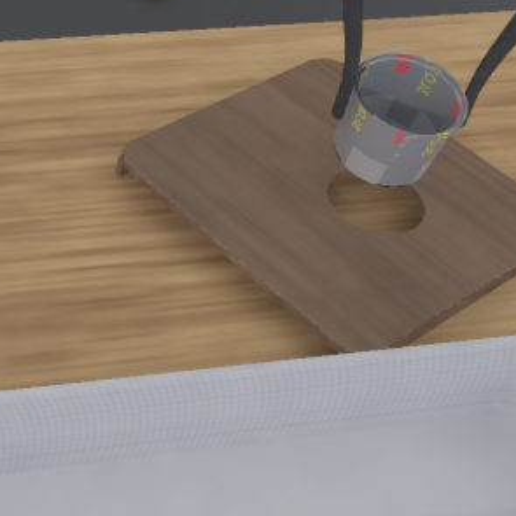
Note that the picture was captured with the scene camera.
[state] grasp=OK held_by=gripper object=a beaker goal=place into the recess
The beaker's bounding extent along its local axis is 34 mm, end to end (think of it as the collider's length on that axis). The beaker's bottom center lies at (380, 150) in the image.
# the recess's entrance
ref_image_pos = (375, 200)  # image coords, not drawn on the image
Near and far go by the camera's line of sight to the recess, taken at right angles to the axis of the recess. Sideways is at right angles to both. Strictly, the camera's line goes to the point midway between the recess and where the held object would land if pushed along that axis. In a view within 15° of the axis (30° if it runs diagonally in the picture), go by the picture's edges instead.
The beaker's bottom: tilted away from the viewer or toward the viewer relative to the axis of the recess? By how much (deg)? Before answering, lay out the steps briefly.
If it were straight, the beaker would be seen about 53° from end-on
It's seen about 46° from end-on
Its top leans 53 - 46 = 7° toward the viewer, so its bottom points away from the viewer
Answer: away, 7 degrees

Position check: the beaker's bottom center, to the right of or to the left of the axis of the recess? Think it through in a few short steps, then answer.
Bottom at (380, 150), recess at (375, 200)
Gap along the axis ≈ 24.5 mm
Pushed straight in, it lands at (364, 194)
Its miss has a component of 13.1 px to the left
Scale that way ≈ 2.48 px/mm
Offset = 13.1 / 2.48 = 5.3 mm
Answer: left
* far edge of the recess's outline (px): (386, 172)
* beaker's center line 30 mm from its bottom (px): (406, 100)
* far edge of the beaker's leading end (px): (391, 120)
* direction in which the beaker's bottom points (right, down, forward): [-0.11, 0.62, 0.77]
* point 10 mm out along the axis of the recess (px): (382, 182)
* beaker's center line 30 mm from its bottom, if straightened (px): (401, 92)
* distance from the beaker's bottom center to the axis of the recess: 5.4 mm
